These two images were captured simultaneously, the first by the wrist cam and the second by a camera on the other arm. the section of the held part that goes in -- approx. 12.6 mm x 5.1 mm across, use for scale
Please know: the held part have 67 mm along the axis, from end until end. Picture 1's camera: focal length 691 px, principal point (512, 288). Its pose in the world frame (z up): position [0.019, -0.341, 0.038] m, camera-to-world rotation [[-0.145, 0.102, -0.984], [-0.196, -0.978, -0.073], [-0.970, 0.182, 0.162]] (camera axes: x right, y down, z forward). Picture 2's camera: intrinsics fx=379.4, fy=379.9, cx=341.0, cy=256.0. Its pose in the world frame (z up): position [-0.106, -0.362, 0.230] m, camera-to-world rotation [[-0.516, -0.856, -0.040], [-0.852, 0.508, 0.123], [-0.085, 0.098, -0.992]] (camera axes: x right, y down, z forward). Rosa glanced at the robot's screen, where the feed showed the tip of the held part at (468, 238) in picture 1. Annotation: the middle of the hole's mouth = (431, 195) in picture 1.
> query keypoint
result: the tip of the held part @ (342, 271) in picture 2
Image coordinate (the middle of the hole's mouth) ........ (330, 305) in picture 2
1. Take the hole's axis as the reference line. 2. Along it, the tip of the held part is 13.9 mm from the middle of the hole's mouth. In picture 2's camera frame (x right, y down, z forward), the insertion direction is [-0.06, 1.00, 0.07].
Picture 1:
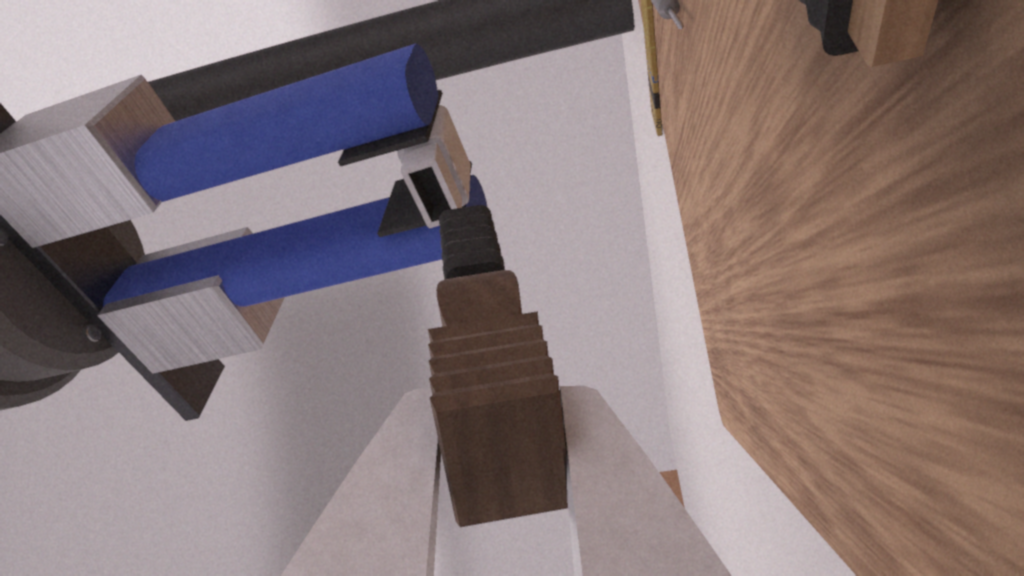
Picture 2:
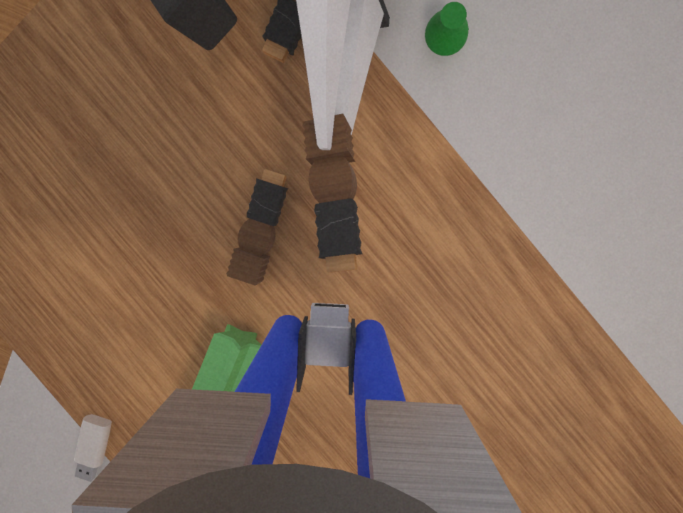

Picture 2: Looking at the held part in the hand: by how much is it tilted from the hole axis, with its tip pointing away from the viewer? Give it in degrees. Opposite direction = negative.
-9
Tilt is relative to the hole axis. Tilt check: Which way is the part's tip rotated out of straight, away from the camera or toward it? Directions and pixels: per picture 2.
The tip is rotated 9° toward the camera.
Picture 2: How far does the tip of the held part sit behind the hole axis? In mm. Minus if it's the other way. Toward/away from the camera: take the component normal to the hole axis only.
7
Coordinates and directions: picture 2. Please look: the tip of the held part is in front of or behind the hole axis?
behind
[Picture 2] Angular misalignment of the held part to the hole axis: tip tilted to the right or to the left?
right
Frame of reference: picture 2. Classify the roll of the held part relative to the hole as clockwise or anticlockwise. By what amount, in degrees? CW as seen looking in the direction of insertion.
13° clockwise
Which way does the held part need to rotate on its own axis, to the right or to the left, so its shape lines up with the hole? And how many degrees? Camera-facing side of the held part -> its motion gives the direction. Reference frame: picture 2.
13° right
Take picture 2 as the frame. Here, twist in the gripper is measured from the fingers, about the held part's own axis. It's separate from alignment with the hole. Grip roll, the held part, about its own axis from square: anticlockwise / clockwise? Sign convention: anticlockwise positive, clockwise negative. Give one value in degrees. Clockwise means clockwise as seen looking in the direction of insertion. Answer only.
6
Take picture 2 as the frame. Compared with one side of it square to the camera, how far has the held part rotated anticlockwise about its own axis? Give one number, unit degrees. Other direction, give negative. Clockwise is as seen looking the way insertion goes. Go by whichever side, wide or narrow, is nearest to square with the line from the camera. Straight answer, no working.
-13
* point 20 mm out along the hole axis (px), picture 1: (424, 249)
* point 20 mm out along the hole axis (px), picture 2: (332, 257)
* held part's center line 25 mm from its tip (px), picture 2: (336, 214)
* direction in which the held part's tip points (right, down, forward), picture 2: [0.10, 0.99, -0.09]
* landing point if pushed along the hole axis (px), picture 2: (340, 302)
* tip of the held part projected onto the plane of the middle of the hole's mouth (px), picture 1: (470, 201)
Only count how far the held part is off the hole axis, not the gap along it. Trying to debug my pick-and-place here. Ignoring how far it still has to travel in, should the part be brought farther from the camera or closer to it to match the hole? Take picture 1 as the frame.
Closer
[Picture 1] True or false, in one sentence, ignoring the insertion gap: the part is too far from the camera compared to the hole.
True, it is too far from the camera.
